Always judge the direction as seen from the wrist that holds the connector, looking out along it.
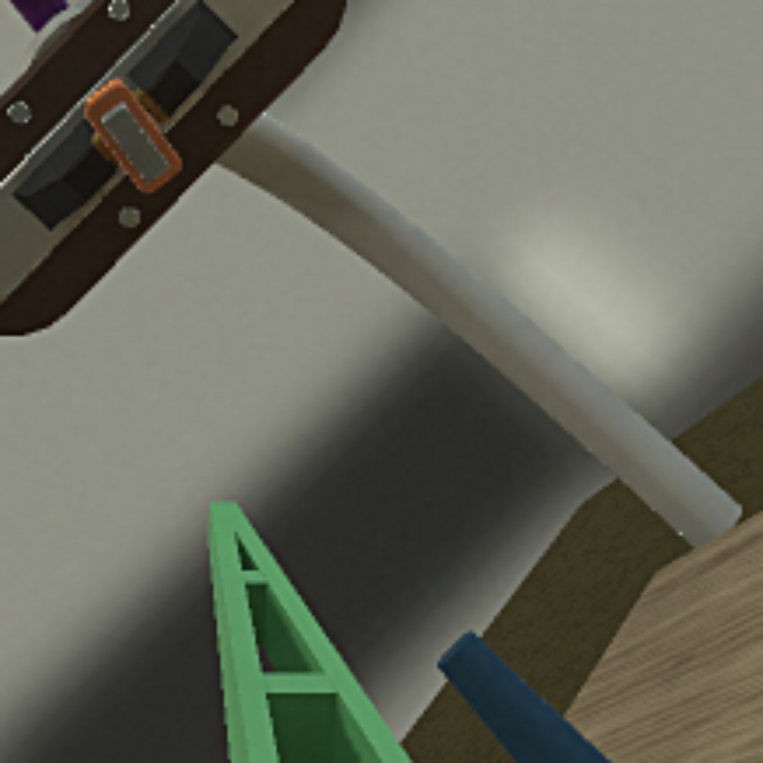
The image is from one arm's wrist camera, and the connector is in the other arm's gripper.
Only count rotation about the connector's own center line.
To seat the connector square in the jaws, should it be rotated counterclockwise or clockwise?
clockwise
